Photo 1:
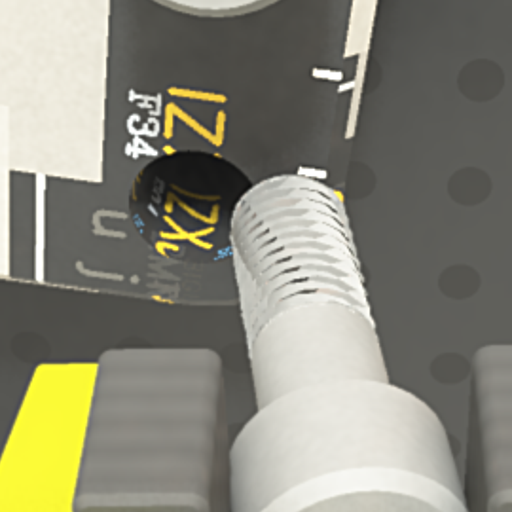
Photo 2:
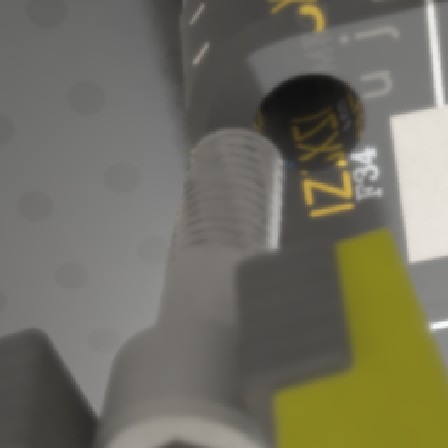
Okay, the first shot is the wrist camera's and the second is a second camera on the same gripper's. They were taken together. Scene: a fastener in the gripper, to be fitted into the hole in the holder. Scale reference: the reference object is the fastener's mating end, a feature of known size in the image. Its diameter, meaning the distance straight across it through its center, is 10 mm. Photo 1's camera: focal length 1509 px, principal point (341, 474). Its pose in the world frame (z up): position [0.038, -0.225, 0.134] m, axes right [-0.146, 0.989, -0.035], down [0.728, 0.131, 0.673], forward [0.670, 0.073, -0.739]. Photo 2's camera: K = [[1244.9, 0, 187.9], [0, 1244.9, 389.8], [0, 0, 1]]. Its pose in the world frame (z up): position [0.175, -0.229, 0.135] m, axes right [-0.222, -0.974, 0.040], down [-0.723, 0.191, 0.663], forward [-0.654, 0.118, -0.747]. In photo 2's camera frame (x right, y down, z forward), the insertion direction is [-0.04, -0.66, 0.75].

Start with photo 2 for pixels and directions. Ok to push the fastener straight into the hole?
Not yet. Tilt the fastener's tail end 10° right and 2° to the near side, pivoting on its tip. Shift the fastener 8.0 mm right and 1.8 mm to the near side. Then guide it straight in.
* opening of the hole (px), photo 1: (194, 208)
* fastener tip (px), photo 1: (287, 223)
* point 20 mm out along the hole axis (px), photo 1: (166, 351)
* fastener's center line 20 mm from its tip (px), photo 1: (317, 368)
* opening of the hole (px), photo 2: (309, 124)
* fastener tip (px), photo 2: (236, 167)
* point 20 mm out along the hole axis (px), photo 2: (334, 237)
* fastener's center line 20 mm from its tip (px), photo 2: (216, 298)
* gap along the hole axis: 2.6 mm
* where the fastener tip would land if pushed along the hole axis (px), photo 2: (234, 154)
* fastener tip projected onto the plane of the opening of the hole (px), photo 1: (289, 206)
